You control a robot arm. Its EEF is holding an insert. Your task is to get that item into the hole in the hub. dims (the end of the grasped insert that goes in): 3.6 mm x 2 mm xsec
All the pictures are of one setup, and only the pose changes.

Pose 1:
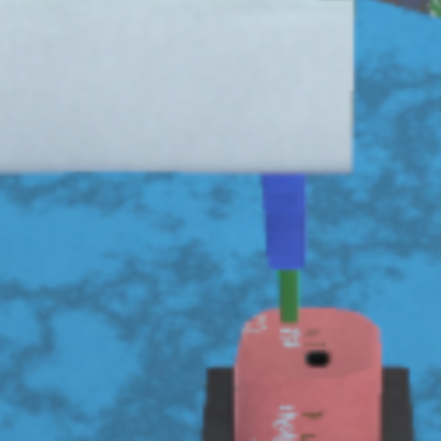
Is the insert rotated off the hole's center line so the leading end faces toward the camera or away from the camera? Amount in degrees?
Away, 23.8°

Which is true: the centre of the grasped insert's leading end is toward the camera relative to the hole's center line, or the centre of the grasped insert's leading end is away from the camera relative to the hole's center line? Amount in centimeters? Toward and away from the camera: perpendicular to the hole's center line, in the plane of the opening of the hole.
Away, 0.2 cm
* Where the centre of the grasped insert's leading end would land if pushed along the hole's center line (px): (289, 350)
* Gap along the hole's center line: 0.4 cm

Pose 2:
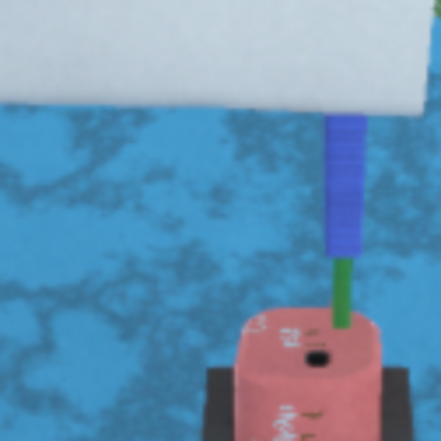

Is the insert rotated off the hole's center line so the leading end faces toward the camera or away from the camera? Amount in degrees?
Away, 3.4°

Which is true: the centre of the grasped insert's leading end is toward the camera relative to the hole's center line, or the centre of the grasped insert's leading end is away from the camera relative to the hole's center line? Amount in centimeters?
Away, 0.5 cm
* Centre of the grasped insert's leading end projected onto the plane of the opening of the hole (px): (340, 339)
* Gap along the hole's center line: 0.2 cm

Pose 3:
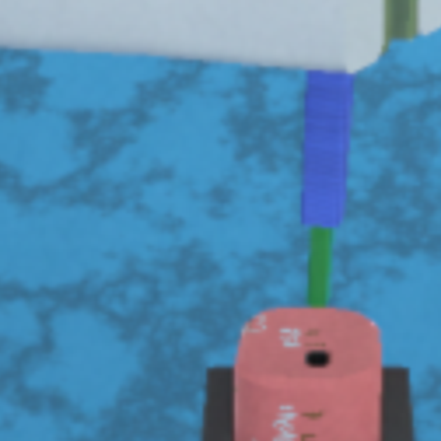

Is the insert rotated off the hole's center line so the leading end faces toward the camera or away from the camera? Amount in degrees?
Toward, 0.1°

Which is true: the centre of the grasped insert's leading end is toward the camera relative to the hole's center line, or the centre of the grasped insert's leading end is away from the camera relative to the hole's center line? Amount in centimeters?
Toward, 0.4 cm
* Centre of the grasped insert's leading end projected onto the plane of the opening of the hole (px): (316, 373)
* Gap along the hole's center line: 0.8 cm

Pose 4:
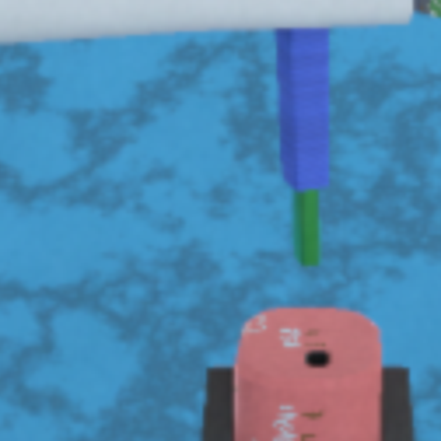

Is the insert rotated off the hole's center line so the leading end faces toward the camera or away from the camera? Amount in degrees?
Away, 4.9°

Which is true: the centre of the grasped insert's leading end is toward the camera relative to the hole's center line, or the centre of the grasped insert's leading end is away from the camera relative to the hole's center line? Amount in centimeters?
Away, 0.1 cm
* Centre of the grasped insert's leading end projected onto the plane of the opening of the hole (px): (305, 355)
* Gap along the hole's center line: 1.1 cm

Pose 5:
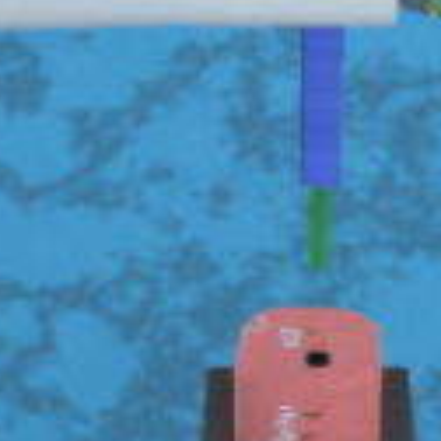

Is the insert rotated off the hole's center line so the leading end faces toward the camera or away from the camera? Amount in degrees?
0.0°

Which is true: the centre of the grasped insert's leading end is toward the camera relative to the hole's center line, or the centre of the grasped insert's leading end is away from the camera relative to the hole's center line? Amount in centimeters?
0.0 cm
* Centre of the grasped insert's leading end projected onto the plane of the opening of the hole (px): (317, 358)
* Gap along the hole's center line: 1.1 cm

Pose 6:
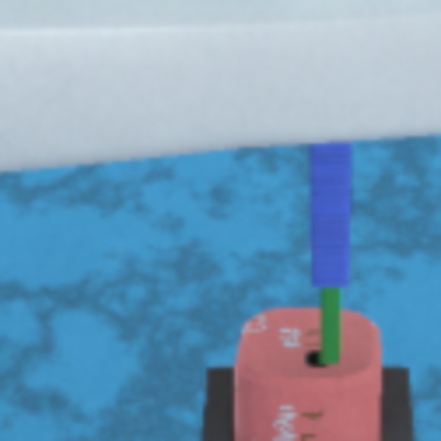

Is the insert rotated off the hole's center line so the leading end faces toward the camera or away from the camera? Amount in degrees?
Toward, 2.0°

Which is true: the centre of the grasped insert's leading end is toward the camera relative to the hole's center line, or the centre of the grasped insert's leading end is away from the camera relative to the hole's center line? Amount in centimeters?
Toward, 0.1 cm
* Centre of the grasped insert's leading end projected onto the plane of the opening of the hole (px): (330, 364)
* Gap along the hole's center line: 0.1 cm

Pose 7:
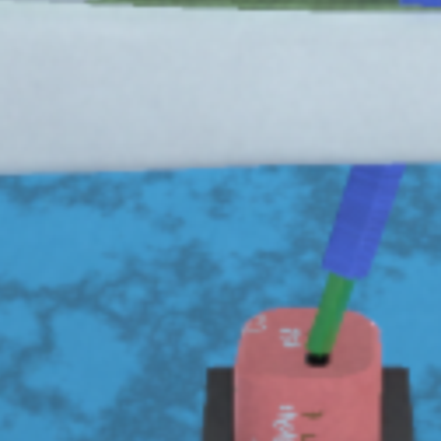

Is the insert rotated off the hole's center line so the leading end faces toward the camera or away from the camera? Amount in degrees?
Toward, 9.0°

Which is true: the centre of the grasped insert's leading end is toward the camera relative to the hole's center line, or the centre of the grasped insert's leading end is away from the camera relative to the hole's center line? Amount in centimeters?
0.0 cm
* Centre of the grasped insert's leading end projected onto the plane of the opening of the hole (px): (318, 358)
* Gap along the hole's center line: 0.1 cm

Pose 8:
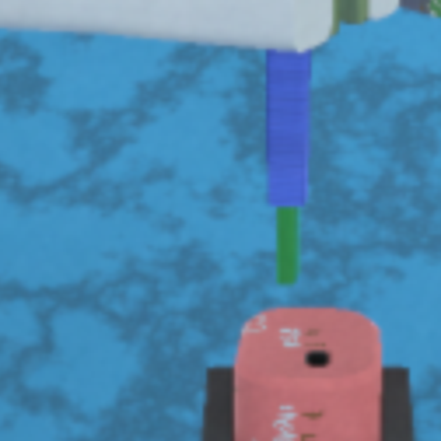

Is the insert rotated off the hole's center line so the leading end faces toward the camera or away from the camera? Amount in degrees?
Away, 0.5°

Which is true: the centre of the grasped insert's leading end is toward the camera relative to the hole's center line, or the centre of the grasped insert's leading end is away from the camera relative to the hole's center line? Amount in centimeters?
Away, 0.1 cm
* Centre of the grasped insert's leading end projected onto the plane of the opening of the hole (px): (286, 354)
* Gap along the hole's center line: 0.8 cm
